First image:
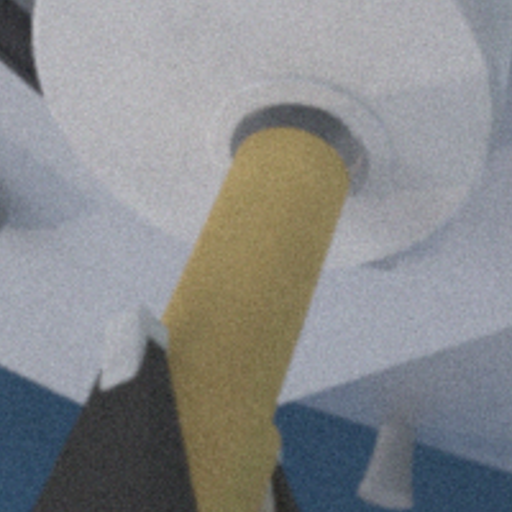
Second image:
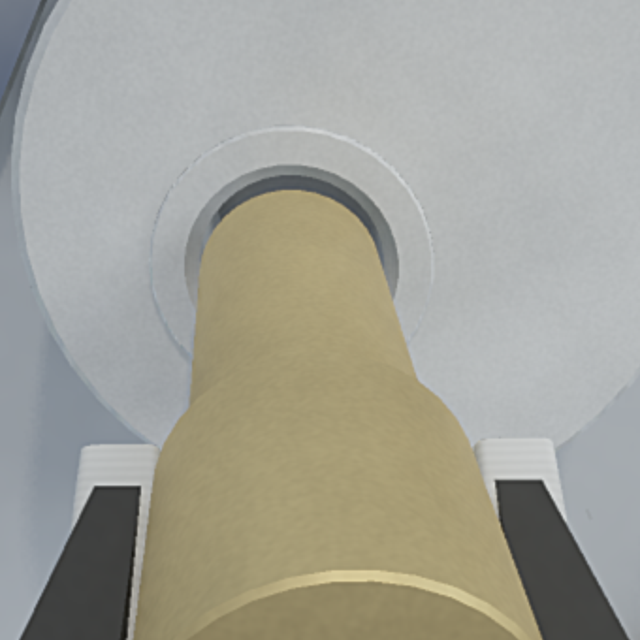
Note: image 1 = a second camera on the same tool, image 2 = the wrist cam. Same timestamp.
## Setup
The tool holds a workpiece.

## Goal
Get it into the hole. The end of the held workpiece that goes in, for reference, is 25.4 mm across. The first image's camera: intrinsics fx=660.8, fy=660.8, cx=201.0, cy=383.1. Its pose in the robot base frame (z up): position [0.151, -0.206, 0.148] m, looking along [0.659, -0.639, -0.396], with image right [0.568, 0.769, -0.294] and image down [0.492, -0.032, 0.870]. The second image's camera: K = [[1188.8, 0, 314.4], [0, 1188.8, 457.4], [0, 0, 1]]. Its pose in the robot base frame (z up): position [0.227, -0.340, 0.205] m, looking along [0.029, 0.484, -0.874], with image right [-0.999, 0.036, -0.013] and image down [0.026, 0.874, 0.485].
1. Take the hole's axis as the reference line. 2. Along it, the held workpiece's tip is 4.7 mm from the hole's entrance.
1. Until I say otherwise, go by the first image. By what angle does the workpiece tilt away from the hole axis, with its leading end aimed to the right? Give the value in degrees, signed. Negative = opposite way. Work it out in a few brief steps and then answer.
Leading end at (290, 177)
50 mm back along its center line: (215, 367)
If it were straight, that would be at (226, 378)
The difference has a component of 13.2 px to the left
At about 5.44 px/mm, that's 13.2 / 5.44 = 2.4 mm
Its rear end leans asin(2.4 / 50) = 3° that way, so its leading end points to the right
=> 3
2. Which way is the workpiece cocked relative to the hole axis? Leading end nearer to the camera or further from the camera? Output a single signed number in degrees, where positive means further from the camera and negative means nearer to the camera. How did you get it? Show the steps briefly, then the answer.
If it were straight, the workpiece would be seen about 48° from end-on
It's seen about 45° from end-on
Its rear end leans 48 - 45 = 3° nearer to the camera, so its leading end points further from the camera
=> 3
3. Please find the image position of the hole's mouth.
(297, 160)
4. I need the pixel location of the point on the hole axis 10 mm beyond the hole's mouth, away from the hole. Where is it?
(286, 195)
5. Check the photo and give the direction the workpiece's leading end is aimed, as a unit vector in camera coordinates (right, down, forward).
[0.33, -0.83, 0.44]
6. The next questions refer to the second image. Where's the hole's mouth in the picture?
(291, 271)
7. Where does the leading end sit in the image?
(290, 279)
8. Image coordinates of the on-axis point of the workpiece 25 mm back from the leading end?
(298, 351)
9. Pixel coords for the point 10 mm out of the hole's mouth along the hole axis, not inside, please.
(289, 296)
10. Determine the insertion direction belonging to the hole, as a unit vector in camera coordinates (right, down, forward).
[0.01, -0.48, 0.87]
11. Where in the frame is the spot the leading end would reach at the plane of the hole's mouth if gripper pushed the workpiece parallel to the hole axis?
(291, 268)
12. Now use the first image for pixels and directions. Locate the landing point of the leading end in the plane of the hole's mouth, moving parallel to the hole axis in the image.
(295, 161)
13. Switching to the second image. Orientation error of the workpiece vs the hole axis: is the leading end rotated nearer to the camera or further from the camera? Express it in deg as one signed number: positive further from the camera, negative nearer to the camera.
1
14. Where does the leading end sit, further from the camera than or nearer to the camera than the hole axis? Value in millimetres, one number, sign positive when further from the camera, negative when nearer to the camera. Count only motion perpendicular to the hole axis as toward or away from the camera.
-0.5
